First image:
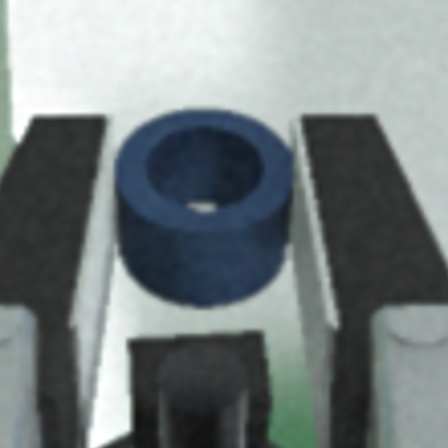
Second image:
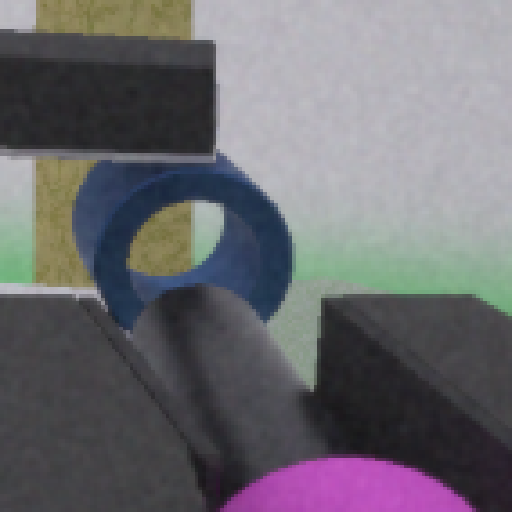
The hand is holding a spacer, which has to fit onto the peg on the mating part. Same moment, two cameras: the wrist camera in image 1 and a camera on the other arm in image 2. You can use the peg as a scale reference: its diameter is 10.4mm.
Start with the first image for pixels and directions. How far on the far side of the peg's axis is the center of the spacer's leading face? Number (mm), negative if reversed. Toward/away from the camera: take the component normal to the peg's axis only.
4
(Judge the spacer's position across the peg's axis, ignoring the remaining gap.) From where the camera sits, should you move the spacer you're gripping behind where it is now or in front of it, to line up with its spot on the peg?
In front
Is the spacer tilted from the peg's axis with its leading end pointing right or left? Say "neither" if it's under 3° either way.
neither
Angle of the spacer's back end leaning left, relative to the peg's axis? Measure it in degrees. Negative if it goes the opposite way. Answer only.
-1
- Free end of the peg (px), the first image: (202, 377)
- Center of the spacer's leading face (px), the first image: (202, 245)
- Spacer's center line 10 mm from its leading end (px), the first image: (204, 178)
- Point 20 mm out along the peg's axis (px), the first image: (202, 260)
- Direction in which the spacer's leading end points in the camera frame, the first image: [-0.02, 0.82, 0.58]
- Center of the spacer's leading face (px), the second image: (194, 263)
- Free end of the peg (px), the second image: (198, 346)
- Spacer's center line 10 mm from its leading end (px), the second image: (167, 226)
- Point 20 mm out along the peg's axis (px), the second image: (147, 258)
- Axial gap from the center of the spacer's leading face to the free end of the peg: 18 mm
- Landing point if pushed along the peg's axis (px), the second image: (249, 345)
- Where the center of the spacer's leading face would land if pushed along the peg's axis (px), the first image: (202, 352)
